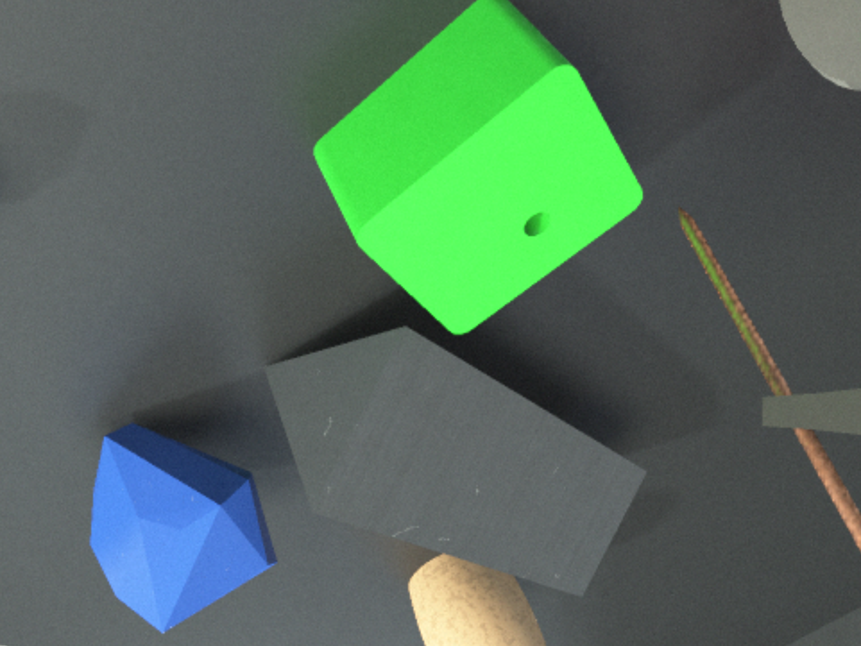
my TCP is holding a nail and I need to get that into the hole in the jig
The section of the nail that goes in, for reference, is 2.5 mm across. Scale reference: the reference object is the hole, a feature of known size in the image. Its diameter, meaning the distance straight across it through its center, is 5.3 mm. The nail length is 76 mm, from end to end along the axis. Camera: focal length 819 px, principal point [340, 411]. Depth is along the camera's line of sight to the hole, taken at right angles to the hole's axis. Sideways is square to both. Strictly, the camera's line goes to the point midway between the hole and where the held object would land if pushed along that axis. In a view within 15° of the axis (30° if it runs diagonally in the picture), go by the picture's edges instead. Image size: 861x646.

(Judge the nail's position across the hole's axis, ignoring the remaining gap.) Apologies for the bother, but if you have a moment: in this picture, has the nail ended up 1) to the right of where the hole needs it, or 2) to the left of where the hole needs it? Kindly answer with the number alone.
1

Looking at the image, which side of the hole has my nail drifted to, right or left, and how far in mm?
Right, 20.6 mm

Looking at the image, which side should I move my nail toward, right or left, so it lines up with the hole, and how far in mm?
Left, 20.6 mm

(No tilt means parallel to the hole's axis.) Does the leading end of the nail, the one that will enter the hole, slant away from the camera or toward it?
toward

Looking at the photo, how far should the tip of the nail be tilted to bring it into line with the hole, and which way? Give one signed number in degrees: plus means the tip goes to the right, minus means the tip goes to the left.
-10°

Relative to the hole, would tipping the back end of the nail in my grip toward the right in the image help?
Yes

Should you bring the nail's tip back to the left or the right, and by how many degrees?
The left, 10°
